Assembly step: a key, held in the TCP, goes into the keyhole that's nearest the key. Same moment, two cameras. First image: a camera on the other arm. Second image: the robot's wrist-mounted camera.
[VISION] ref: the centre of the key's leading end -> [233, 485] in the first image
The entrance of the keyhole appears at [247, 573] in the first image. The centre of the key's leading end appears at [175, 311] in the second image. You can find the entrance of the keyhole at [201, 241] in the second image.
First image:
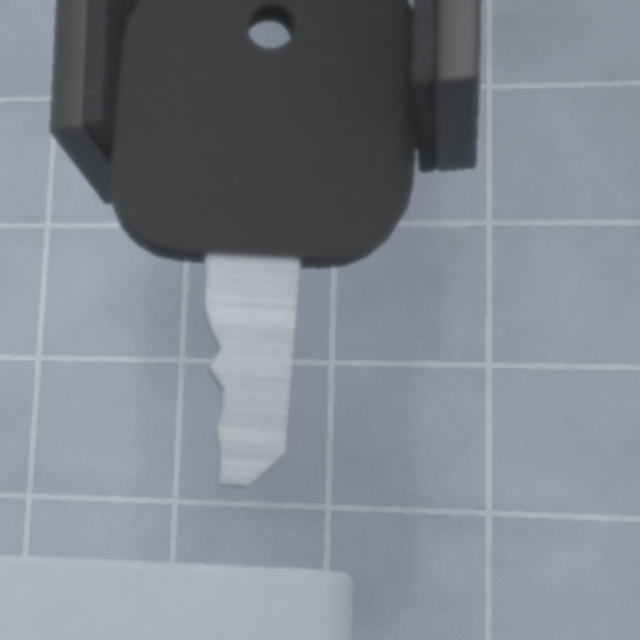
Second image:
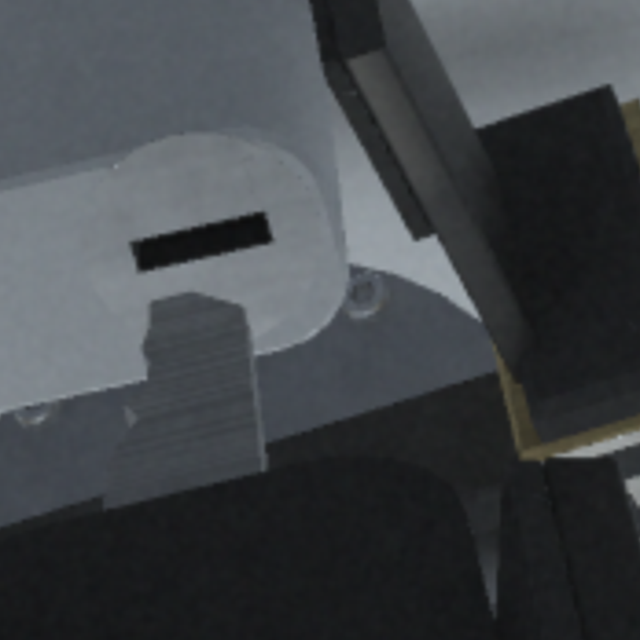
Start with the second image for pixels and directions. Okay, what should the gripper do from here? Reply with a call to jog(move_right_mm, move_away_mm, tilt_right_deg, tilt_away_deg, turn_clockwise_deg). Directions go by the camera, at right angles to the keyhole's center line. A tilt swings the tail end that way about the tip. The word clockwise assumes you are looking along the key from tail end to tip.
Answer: jog(1.4, -0.4, -2, 1, 0)
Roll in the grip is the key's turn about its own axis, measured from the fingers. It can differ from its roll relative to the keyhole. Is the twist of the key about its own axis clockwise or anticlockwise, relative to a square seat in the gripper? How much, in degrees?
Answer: anticlockwise, 15 deg
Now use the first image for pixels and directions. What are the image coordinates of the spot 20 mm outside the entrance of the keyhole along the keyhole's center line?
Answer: [255, 340]
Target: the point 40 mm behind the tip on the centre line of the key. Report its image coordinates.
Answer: [269, 35]
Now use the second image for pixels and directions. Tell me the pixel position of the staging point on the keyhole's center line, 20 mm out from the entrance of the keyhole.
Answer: [199, 432]
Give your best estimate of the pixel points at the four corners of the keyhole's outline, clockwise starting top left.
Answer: [129, 241], [265, 210], [274, 242], [138, 273]
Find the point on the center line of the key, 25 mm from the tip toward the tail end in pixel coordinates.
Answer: [189, 586]
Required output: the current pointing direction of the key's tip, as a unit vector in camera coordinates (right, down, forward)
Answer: [-0.02, -0.27, 0.96]
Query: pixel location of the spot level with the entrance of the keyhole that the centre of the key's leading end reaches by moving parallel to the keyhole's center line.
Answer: [177, 246]
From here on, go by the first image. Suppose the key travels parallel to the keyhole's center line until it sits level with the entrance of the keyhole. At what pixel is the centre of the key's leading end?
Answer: [230, 572]
